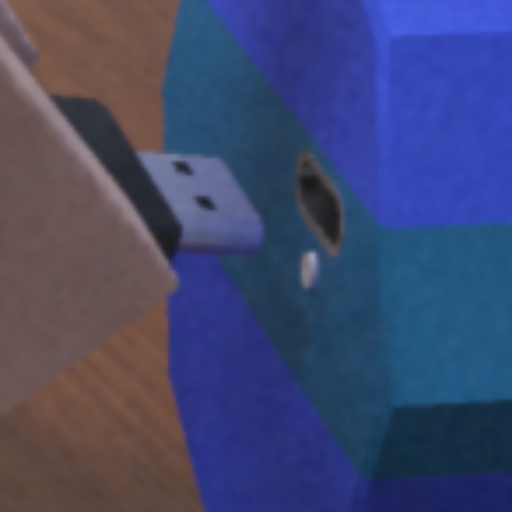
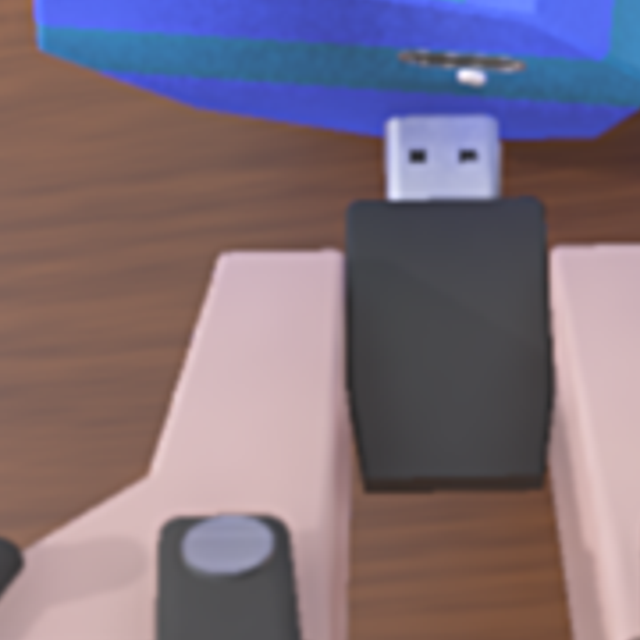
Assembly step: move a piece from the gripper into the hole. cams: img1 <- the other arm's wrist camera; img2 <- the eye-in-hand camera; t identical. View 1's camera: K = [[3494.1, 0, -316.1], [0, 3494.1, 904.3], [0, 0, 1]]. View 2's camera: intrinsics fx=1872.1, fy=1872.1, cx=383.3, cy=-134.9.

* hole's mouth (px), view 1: (319, 202)
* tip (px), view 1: (237, 207)
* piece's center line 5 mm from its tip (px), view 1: (161, 202)
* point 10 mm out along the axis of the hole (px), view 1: (151, 211)
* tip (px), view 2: (441, 121)
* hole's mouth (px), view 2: (461, 60)
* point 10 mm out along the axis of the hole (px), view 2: (447, 194)
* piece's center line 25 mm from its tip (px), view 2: (453, 463)
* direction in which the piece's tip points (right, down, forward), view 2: [-0.01, -0.85, 0.53]
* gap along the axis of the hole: 4.6 mm
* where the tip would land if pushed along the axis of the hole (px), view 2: (448, 61)
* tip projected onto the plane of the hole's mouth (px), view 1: (313, 203)
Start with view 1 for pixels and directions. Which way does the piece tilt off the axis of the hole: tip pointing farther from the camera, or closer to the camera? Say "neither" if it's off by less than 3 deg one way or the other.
farther
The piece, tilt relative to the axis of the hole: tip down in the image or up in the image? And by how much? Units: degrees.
down, 6 deg
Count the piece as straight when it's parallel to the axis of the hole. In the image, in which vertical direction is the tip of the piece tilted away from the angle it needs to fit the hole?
Down
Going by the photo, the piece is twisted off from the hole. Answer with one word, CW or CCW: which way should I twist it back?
CCW
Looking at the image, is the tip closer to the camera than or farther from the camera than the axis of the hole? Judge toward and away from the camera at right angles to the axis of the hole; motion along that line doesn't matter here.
farther
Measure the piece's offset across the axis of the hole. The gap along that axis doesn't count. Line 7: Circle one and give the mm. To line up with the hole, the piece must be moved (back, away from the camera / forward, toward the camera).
Forward, toward the camera, 1.2 mm
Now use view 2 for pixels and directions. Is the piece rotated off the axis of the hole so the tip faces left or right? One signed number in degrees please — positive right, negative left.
-8
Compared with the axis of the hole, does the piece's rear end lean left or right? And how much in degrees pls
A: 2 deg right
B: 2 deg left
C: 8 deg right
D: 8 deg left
C
